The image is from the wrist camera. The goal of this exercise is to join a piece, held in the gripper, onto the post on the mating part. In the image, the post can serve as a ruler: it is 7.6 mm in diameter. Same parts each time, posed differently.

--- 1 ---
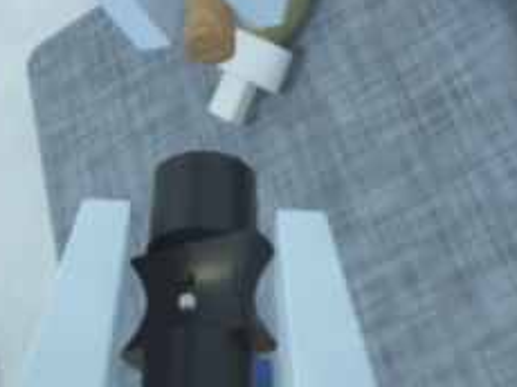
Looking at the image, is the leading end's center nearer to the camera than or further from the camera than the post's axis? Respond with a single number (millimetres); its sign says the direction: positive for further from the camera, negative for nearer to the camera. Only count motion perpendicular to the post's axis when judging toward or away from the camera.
0.0
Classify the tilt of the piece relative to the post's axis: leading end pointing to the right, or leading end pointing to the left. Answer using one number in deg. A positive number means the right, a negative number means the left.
0
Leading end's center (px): x=205, y=179
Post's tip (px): x=210, y=49

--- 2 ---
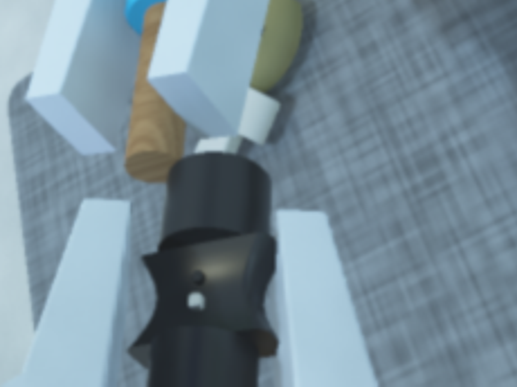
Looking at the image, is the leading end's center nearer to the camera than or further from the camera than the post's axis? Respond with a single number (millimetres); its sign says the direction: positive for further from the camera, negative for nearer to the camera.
+1.1
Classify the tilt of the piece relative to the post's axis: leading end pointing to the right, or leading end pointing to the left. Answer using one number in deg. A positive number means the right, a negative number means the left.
+2
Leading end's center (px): x=219, y=180
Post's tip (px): x=153, y=167

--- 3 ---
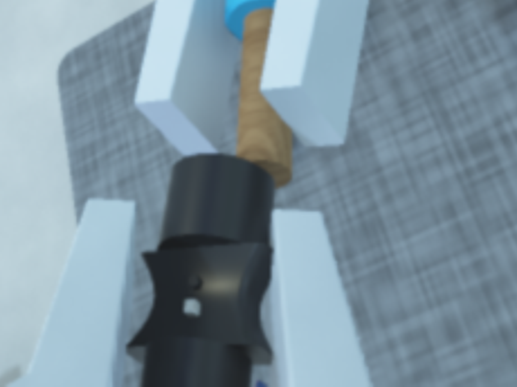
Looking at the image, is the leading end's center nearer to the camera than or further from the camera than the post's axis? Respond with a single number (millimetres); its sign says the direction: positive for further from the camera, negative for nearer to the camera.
-2.8
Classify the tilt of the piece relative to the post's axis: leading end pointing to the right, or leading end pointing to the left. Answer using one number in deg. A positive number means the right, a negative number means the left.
+4
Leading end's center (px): x=223, y=177
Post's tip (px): x=263, y=175

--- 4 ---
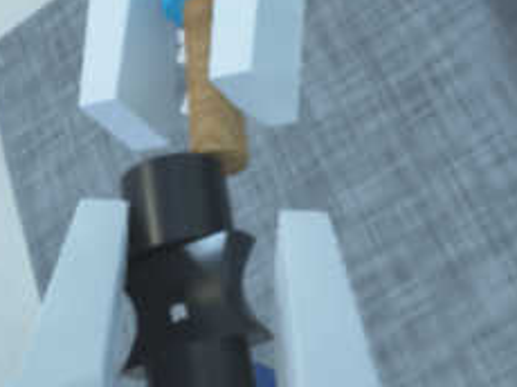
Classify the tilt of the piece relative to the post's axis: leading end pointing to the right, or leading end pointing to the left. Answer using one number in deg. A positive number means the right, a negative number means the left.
-6
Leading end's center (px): x=171, y=174
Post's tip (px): x=220, y=163

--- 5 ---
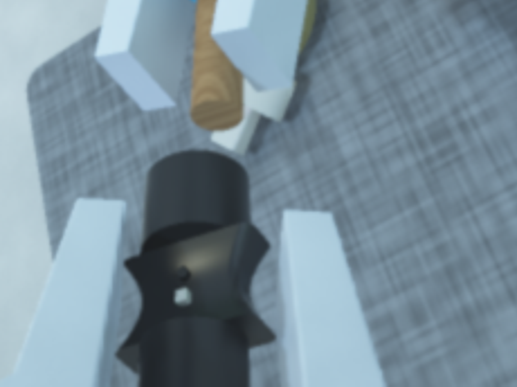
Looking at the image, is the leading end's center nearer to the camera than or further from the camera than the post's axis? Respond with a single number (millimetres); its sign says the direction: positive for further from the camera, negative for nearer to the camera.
-2.1
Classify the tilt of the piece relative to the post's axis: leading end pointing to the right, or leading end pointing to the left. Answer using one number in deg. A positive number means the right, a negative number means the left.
-2
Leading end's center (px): x=197, y=181
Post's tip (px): x=216, y=115

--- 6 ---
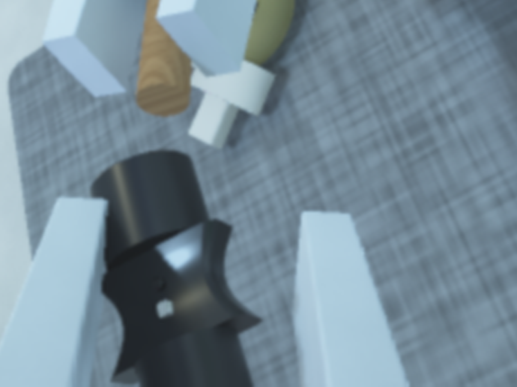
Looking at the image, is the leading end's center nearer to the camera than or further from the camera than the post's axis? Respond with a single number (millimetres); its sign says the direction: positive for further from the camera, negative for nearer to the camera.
-1.0
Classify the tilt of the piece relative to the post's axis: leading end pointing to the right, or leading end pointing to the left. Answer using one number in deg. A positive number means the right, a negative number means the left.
-20
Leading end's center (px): x=141, y=176
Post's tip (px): x=162, y=100

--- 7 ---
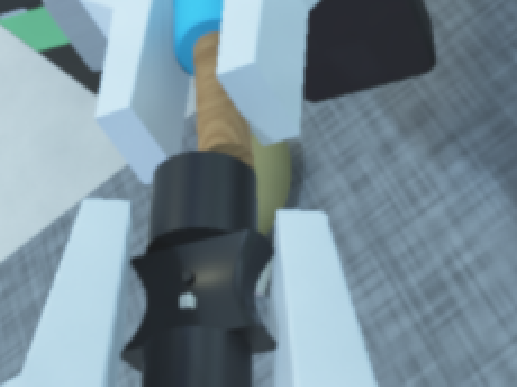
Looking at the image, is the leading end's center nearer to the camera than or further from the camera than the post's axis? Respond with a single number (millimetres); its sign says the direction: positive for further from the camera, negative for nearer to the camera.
-3.2
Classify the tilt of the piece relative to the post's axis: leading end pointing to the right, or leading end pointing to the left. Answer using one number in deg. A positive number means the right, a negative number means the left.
+5
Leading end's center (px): x=205, y=179
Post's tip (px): x=226, y=163

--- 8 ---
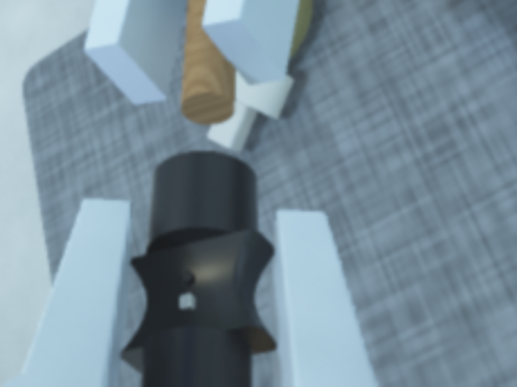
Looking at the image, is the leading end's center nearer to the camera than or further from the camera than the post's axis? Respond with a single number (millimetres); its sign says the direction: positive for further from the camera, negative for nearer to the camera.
0.0
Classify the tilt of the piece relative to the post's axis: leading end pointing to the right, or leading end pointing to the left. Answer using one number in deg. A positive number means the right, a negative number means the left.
0
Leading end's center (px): x=205, y=179
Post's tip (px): x=207, y=109
